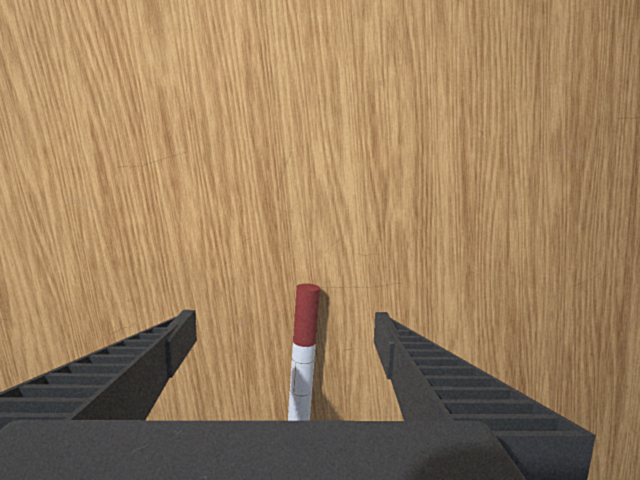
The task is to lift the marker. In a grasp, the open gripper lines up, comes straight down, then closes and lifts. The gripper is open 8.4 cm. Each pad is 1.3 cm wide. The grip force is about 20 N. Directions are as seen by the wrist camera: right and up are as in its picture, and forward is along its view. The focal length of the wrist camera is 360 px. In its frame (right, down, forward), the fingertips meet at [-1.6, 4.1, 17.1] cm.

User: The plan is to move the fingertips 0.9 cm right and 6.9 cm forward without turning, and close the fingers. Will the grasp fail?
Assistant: Yes

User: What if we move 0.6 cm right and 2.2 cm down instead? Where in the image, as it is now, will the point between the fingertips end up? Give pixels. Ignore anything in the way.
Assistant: [299, 372]

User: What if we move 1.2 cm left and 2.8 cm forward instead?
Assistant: [268, 314]
